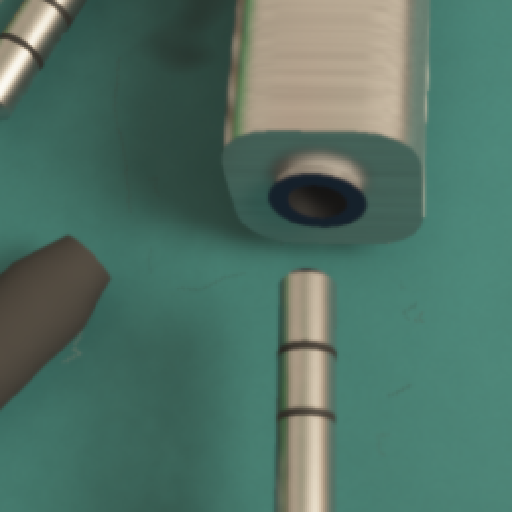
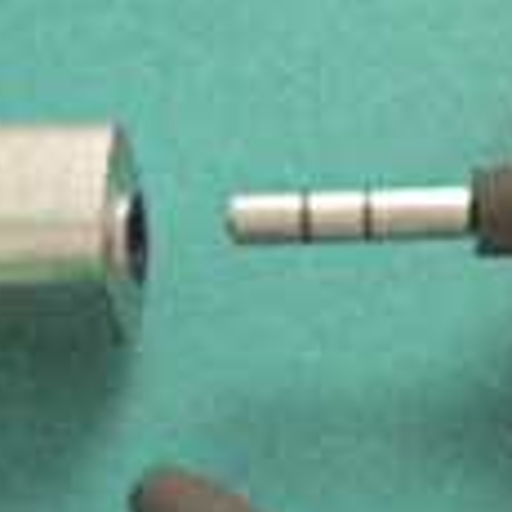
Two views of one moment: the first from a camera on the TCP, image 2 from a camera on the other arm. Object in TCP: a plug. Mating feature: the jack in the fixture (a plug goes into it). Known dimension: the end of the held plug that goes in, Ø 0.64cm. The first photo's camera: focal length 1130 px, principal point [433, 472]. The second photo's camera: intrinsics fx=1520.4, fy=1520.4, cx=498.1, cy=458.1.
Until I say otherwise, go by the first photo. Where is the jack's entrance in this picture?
[317, 201]
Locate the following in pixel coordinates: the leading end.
[307, 277]
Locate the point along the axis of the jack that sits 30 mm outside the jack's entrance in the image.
[301, 442]
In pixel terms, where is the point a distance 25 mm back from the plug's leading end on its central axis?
[304, 493]
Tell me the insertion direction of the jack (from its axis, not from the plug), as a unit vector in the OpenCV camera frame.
[0.02, -0.95, 0.32]
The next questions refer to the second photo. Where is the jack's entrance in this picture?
[137, 238]
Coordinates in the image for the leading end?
[229, 221]
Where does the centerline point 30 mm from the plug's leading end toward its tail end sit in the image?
[474, 213]
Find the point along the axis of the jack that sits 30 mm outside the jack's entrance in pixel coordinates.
[379, 237]
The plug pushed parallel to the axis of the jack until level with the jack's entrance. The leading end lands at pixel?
[131, 222]
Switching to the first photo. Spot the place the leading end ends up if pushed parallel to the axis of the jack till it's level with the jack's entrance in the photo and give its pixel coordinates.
[314, 184]
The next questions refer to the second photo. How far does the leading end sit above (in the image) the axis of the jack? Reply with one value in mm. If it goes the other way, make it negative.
2.0
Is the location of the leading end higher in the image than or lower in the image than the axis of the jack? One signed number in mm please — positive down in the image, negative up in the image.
-2.0
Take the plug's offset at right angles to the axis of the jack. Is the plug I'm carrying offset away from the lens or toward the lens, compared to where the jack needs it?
It's offset toward the lens.
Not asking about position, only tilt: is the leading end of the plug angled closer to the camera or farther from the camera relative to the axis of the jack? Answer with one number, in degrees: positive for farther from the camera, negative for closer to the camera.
-2
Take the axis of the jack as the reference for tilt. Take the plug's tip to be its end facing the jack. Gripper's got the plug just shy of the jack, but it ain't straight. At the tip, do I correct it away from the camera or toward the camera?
Away
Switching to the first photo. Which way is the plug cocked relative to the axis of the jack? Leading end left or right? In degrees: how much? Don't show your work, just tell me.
left, 3°
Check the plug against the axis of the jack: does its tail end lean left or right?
right
